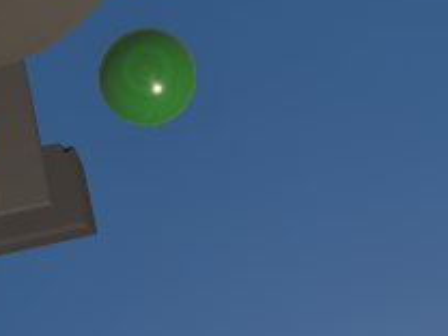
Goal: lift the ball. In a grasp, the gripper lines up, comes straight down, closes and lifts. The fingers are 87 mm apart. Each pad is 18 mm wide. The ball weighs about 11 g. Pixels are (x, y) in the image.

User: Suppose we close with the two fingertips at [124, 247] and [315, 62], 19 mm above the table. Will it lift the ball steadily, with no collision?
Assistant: No
